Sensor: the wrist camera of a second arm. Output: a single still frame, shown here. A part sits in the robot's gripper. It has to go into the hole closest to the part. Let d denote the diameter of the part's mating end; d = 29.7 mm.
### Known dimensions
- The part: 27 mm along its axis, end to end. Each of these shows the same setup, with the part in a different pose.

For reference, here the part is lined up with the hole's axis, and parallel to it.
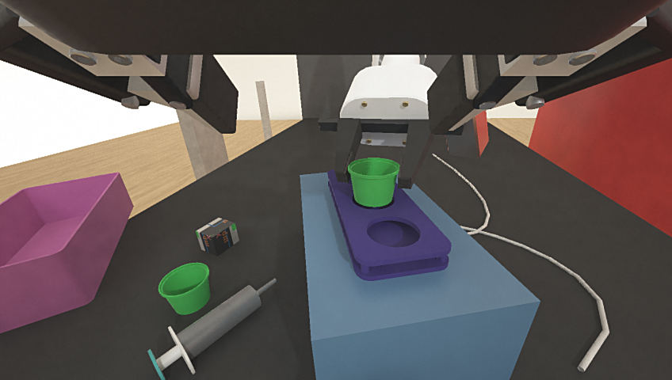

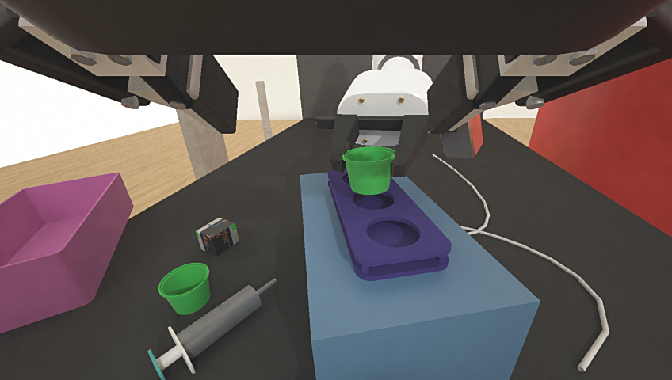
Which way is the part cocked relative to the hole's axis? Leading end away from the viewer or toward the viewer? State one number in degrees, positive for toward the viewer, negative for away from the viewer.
1.0
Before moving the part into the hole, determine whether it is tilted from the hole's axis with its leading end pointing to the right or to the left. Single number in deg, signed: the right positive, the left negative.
2.4
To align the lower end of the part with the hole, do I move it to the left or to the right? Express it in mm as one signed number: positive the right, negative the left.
3
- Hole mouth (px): (373, 198)
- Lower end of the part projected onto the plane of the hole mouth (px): (369, 198)
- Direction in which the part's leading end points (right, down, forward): [0.09, 0.92, 0.39]
